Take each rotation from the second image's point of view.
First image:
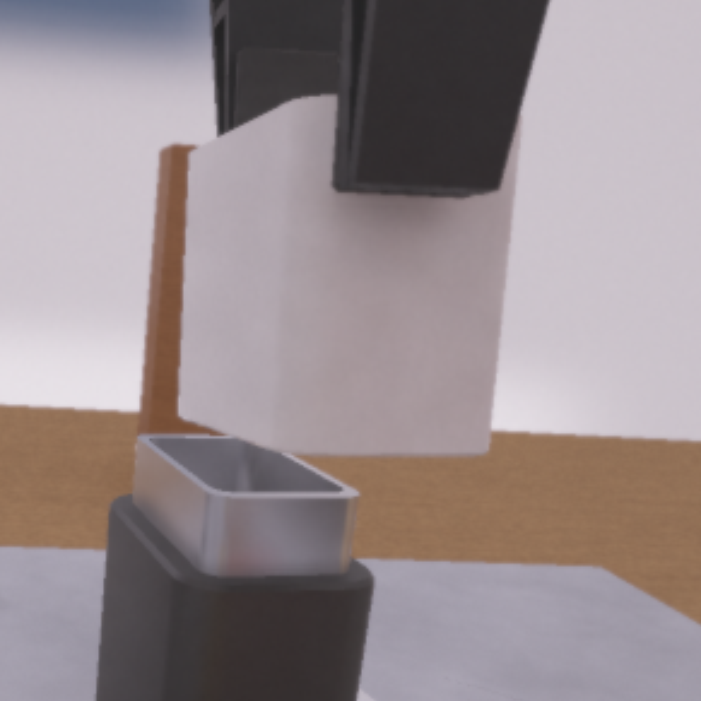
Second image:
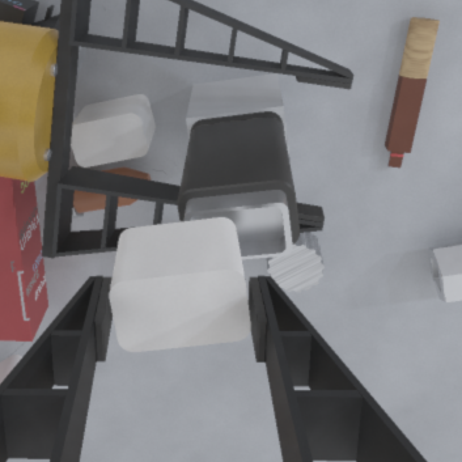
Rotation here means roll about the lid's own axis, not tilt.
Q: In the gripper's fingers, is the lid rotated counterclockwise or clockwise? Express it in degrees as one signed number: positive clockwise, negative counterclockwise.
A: -7.5

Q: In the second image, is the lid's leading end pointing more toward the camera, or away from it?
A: Away

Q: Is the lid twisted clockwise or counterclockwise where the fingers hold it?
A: Counterclockwise
